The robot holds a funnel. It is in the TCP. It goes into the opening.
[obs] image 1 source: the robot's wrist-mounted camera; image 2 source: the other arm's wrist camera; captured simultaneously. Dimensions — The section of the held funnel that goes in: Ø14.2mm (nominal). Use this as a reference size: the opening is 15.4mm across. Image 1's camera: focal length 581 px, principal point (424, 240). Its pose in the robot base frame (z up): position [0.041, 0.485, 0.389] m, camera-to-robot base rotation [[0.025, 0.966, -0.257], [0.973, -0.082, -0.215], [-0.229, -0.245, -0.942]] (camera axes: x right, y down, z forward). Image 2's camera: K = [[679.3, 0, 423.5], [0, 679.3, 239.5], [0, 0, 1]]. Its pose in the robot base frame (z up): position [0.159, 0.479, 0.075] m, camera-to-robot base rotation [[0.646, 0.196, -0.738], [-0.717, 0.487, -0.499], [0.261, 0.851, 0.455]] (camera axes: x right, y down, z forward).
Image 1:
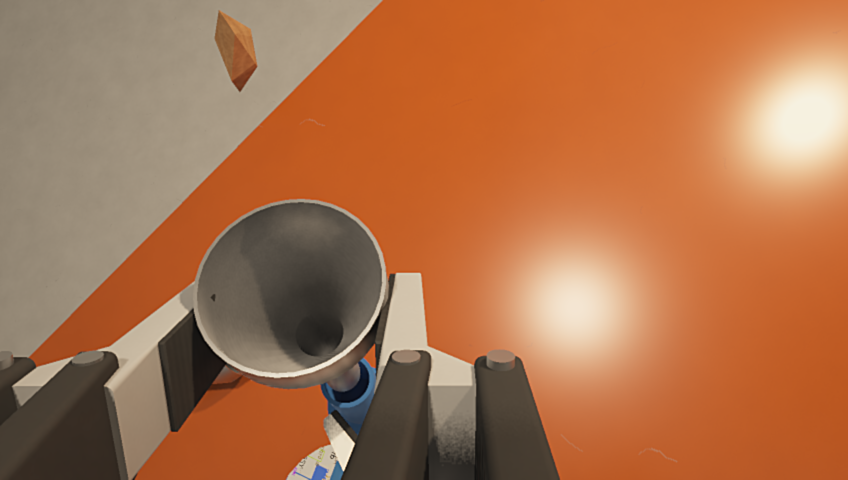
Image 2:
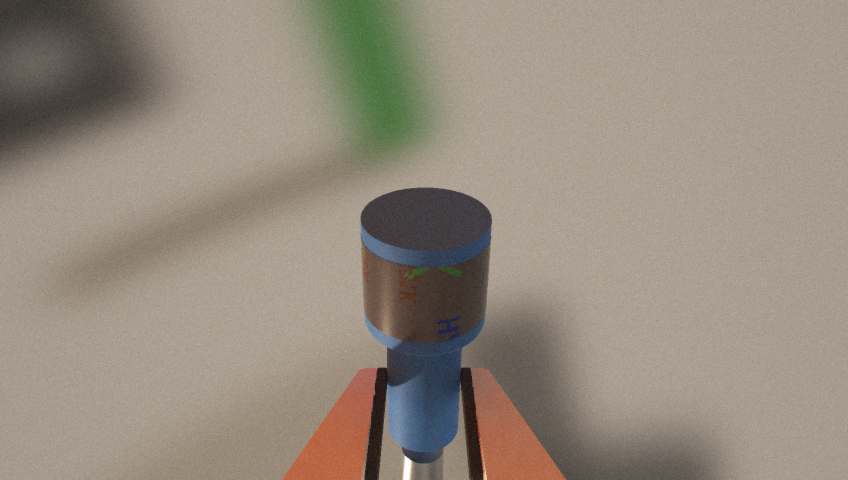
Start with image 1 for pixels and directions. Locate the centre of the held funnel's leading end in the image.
(342, 373)
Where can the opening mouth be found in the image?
(347, 380)
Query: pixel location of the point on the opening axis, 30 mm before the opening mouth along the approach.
(329, 355)
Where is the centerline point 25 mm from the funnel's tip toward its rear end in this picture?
(330, 352)
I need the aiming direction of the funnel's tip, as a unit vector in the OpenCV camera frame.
[0.02, 0.46, 0.89]
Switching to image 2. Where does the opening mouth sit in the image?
(423, 425)
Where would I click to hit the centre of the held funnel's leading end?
(422, 447)
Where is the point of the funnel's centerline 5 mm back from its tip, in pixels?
(422, 460)
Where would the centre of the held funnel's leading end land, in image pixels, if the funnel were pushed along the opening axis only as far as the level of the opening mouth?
(423, 425)
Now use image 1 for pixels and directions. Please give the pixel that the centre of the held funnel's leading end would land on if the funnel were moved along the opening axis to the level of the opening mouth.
(347, 380)
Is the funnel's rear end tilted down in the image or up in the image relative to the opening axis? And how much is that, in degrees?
0°
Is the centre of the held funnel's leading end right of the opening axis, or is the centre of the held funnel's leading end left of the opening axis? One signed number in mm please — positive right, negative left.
0.1
